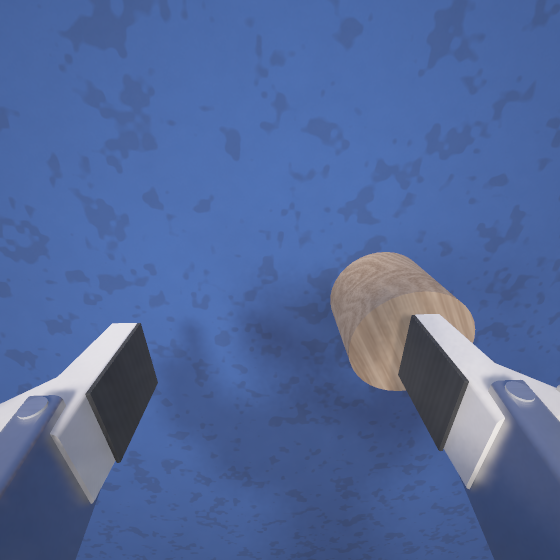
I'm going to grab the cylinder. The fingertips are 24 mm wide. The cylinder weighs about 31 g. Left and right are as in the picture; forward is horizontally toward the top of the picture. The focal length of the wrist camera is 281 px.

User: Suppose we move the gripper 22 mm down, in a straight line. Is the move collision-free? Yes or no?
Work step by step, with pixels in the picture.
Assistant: Path of the gripper's tip: (278, 350) to (276, 311)
Height above the table: 42 mm to 20 mm
After 9 mm, a finger hits the cylinder at (402, 300).
Answer: No

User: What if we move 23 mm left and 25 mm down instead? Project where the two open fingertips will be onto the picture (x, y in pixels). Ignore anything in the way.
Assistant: (114, 311) and (318, 305)

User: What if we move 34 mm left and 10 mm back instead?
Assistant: (50, 380) and (295, 372)
